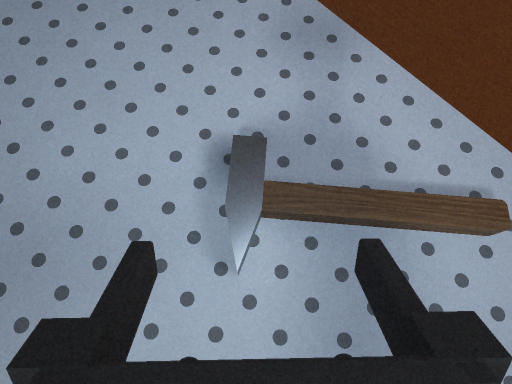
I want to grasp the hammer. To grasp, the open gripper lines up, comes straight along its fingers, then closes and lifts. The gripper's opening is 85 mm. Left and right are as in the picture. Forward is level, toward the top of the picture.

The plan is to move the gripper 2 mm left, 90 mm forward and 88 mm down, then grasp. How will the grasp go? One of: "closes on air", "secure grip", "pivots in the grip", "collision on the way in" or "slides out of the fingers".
closes on air
